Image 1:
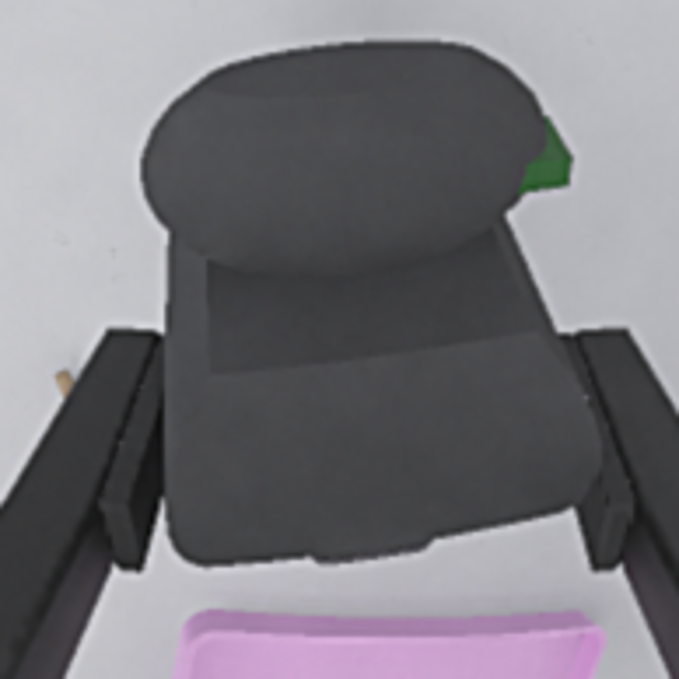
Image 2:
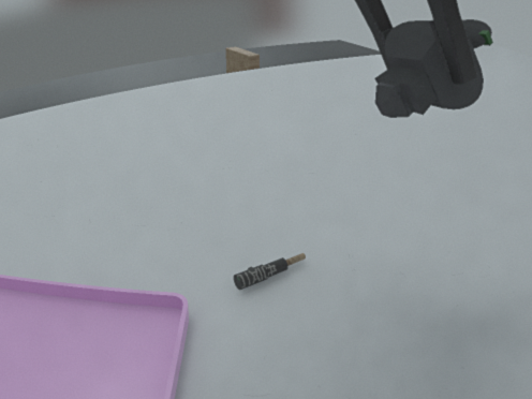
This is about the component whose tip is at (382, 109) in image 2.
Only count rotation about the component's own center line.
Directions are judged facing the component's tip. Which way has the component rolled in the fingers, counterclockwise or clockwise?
clockwise
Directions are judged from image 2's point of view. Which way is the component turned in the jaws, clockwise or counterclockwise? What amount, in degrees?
clockwise, 9°
